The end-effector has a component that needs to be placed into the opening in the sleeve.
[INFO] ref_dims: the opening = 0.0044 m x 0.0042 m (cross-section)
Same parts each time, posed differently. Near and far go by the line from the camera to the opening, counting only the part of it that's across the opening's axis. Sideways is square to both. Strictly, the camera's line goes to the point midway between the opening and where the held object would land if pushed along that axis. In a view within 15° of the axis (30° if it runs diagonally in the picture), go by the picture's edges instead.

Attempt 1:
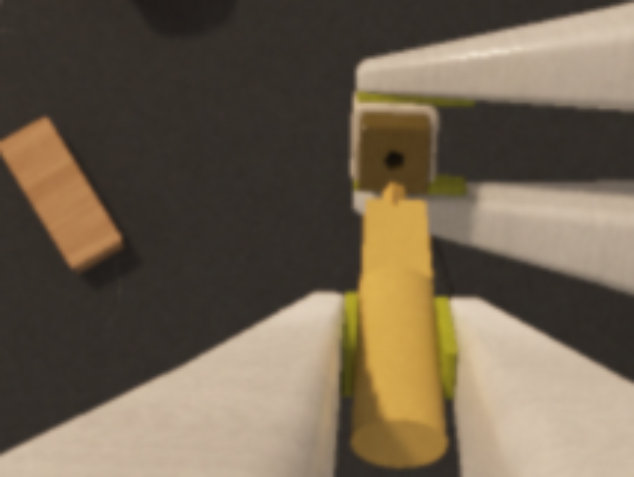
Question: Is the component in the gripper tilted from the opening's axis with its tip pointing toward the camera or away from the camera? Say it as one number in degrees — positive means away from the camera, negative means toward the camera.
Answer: 0

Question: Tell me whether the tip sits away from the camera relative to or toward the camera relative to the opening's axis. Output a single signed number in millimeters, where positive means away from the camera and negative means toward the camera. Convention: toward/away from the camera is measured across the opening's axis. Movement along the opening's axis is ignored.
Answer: 0.0

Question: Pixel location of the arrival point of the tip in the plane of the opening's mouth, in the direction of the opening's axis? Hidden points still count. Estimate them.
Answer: (394, 160)

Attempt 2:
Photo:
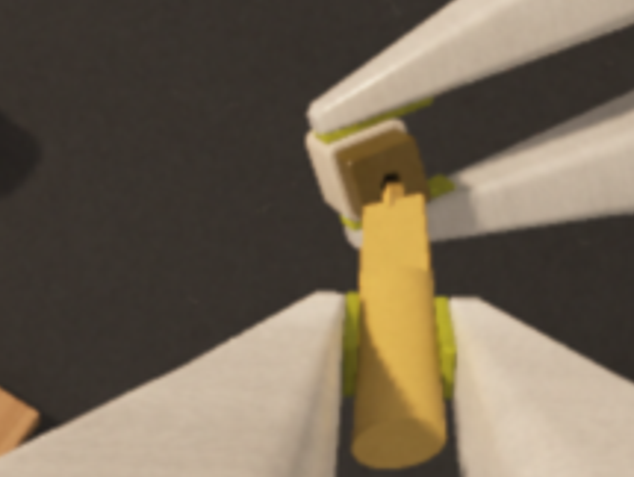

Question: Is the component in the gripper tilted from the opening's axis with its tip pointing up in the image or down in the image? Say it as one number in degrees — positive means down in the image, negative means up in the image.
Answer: -6

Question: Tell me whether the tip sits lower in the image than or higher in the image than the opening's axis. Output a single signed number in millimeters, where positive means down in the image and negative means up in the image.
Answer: -0.8

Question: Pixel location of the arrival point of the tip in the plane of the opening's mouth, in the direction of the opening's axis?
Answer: (375, 179)

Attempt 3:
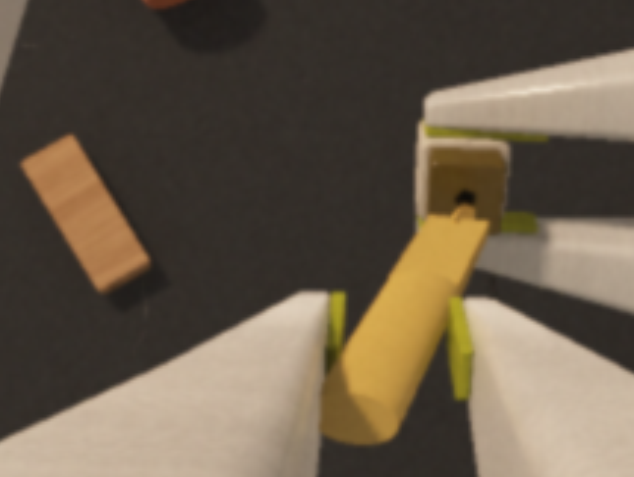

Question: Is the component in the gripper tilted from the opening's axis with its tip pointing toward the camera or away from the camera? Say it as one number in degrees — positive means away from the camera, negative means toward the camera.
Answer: +7

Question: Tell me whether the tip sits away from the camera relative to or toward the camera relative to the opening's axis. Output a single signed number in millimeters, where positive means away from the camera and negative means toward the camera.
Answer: +1.0

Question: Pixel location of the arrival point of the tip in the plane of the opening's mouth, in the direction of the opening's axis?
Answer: (464, 205)

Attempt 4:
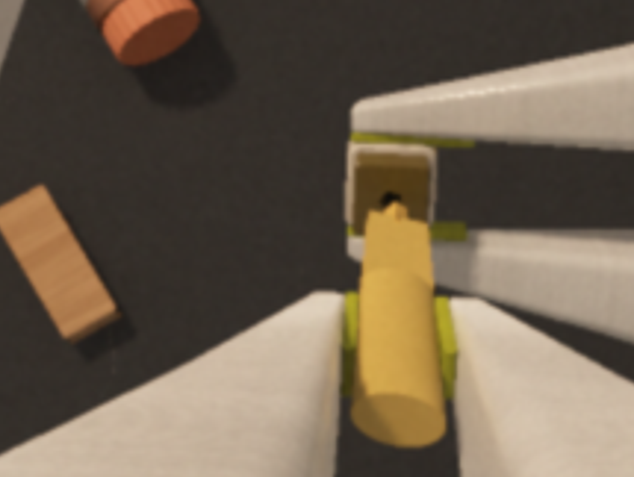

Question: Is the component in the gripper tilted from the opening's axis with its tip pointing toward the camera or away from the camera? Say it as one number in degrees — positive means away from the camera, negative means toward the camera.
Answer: 0

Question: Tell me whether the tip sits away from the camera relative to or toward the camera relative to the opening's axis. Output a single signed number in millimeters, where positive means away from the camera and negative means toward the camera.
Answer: +1.0

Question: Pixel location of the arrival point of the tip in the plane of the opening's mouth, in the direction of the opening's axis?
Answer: (396, 206)

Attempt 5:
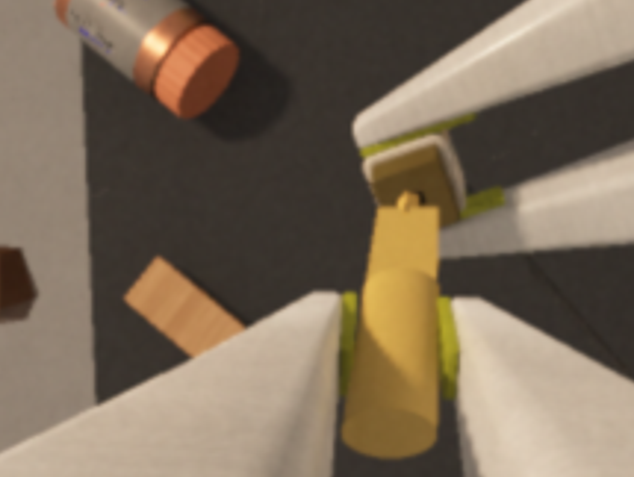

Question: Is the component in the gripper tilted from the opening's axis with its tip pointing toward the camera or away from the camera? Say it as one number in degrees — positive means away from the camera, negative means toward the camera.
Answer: +1

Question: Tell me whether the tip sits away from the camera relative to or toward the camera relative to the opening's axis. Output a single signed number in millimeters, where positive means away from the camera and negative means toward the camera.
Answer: -3.5

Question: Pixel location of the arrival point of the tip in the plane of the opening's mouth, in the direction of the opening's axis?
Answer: (409, 184)

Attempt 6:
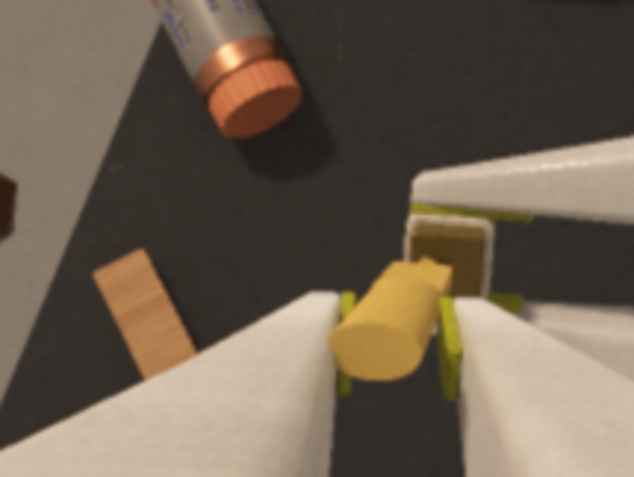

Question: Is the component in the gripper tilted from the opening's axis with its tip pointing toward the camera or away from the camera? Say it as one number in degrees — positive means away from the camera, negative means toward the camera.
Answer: +8

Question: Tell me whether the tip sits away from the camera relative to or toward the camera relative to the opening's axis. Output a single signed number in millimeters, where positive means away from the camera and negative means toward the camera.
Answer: -0.9

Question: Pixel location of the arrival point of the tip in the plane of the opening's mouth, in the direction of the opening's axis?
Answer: (428, 261)

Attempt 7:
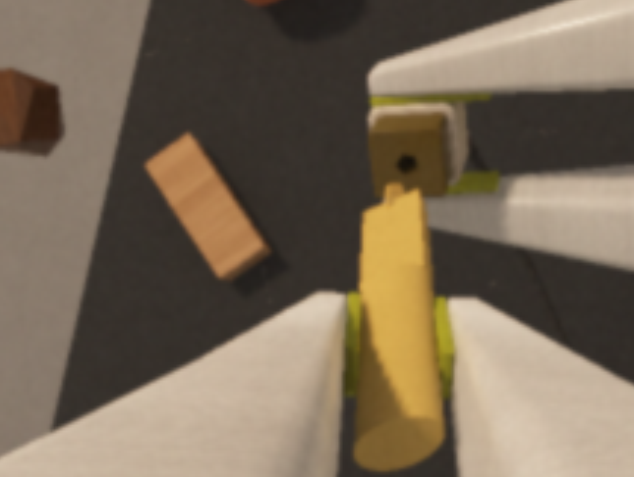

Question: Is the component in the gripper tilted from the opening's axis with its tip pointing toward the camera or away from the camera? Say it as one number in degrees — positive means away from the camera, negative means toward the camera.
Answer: +5

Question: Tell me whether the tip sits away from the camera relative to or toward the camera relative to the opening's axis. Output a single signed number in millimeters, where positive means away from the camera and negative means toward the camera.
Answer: +1.1

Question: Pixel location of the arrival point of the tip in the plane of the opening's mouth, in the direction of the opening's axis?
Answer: (405, 169)

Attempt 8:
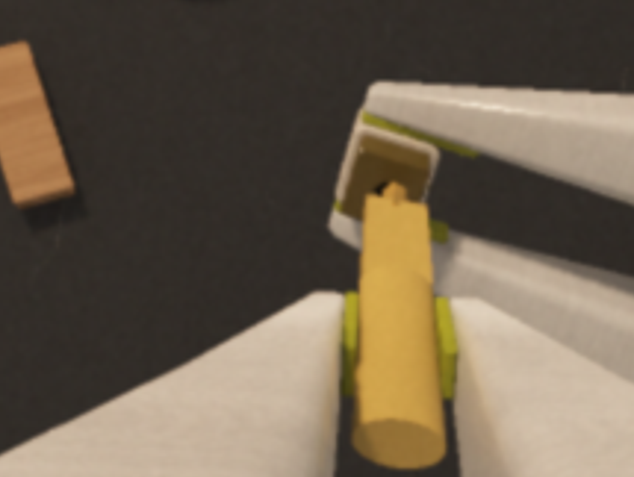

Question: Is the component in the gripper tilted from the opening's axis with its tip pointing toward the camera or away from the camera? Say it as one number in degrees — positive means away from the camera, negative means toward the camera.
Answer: 0

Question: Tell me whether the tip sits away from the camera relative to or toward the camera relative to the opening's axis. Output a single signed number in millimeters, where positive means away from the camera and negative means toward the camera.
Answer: -2.2

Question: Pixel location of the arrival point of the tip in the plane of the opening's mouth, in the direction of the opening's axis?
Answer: (396, 182)
